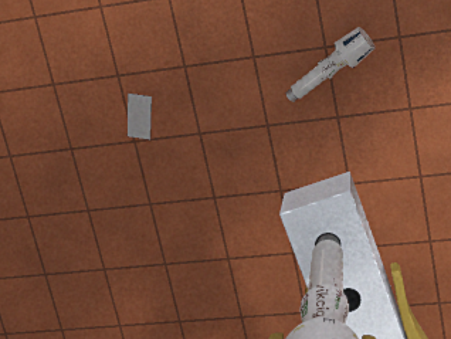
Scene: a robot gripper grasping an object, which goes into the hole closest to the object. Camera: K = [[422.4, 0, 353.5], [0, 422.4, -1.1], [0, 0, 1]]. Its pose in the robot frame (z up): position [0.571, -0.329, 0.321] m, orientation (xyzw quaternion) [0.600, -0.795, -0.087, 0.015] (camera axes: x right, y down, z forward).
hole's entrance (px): (328, 245)
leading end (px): (328, 245)
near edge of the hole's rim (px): (328, 233)
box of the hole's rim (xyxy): [315, 233, 340, 256]
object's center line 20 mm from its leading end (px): (326, 277)
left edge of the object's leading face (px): (316, 245)
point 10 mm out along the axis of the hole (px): (327, 262)
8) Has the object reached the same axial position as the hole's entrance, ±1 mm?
yes
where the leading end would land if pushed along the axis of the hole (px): (328, 244)
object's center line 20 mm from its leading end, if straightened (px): (326, 282)
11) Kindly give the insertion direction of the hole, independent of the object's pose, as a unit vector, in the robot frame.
[-0.03, 0.12, -0.99]
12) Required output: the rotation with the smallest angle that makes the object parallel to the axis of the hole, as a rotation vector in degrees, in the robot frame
[-2, -5, -1]
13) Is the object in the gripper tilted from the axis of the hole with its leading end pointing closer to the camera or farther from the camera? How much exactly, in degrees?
5 degrees farther
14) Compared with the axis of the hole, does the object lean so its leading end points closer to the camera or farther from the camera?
farther
